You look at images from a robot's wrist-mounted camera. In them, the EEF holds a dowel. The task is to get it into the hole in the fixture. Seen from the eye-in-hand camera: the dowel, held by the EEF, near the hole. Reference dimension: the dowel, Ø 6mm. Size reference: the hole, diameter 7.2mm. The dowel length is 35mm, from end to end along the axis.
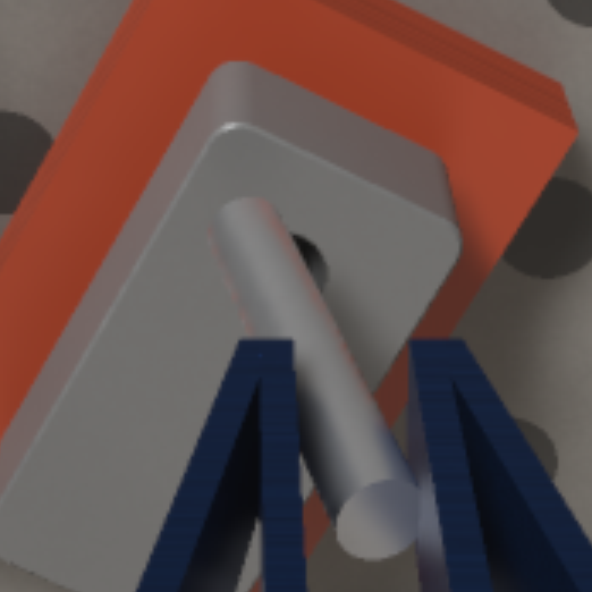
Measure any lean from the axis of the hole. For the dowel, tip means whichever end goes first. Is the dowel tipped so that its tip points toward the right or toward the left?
Its tip points toward the left.
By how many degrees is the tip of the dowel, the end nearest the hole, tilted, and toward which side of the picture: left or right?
14° to the left
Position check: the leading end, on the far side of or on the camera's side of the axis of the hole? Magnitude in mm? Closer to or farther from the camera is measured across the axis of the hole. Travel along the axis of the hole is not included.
7 mm to the camera's side
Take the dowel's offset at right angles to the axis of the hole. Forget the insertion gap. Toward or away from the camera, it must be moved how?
Away from the camera
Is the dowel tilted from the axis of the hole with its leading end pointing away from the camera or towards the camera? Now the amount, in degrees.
4° towards
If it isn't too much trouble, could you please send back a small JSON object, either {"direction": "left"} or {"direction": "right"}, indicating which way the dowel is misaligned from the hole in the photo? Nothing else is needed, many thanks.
{"direction": "left"}
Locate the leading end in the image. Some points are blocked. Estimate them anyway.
(245, 231)
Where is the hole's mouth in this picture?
(280, 274)
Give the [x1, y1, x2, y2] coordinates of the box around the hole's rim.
[236, 234, 325, 313]
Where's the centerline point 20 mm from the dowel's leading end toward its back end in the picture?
(317, 382)
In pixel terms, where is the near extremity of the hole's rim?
(279, 233)
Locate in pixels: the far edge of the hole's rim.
(281, 313)
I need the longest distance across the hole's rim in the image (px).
89
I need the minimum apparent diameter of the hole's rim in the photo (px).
80
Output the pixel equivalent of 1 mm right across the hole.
12.4
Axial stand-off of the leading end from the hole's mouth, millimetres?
6 mm
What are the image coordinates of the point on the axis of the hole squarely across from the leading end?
(282, 314)
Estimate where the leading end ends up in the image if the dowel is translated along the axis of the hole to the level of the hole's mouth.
(244, 193)
